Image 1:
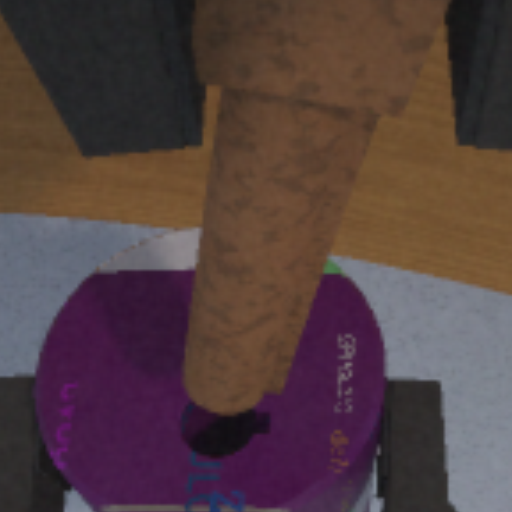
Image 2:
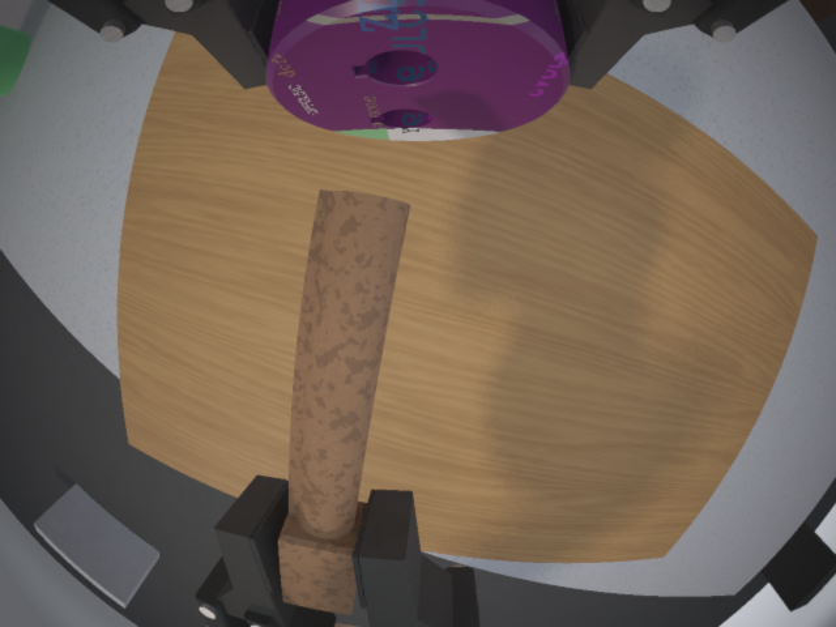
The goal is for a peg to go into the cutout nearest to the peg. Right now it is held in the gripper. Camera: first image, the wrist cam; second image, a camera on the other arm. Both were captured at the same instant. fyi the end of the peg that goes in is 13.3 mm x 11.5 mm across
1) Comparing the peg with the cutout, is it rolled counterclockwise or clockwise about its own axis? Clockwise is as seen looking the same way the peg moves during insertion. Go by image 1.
Clockwise
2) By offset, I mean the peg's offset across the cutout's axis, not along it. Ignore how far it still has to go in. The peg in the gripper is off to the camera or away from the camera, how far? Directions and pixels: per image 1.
To the camera, 4 mm.
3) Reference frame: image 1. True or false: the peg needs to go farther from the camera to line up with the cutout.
True
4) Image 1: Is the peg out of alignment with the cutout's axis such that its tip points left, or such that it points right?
Left
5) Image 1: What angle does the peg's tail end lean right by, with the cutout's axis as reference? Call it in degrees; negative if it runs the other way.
12
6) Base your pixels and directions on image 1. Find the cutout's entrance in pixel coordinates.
(217, 421)
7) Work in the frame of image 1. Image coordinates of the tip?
(225, 376)
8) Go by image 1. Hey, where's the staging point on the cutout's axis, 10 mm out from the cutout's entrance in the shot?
(210, 395)
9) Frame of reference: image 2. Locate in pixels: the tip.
(371, 198)
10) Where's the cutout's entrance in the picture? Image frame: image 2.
(401, 70)
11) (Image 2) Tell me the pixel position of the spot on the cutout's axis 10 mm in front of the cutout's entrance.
(400, 121)
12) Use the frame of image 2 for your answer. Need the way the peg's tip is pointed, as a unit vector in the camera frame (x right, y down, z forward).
[0.19, -0.96, -0.20]
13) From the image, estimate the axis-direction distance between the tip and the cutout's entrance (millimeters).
23
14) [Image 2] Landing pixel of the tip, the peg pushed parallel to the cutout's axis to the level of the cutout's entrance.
(375, 61)
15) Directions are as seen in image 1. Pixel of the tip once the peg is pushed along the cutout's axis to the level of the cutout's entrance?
(241, 439)
